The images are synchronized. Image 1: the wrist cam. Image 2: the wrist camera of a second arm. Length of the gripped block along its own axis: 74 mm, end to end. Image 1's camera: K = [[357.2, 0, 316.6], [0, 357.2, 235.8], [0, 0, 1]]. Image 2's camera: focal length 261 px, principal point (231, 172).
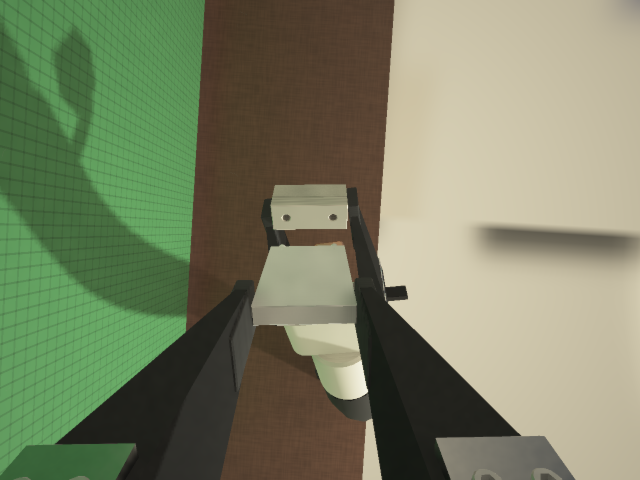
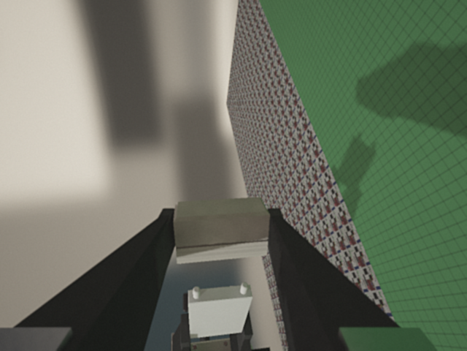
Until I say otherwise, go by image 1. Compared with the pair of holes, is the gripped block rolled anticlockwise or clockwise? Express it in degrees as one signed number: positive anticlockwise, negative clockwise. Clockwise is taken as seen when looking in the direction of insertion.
0.0

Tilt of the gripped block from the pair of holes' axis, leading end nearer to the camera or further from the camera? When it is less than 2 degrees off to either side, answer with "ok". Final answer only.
Further

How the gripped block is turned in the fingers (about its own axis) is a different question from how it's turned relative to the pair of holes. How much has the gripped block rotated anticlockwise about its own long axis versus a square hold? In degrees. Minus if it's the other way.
0.0

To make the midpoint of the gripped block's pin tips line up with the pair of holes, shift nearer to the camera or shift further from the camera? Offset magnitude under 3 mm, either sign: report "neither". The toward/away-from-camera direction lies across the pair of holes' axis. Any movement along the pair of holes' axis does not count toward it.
neither
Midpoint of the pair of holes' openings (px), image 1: (309, 217)
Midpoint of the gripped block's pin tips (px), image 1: (308, 247)
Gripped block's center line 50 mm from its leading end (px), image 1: (305, 286)
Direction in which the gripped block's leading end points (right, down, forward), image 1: [0.00, -0.33, 0.94]
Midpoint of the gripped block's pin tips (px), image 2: (221, 287)
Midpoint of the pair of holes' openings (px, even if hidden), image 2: (221, 248)
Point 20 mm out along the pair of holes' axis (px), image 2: (221, 275)
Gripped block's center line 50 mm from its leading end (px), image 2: (217, 318)
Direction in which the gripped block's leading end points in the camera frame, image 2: [0.08, -0.75, -0.66]
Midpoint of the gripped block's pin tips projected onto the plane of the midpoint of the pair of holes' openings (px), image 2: (220, 249)
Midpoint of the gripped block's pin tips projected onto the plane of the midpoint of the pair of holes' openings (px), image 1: (309, 218)
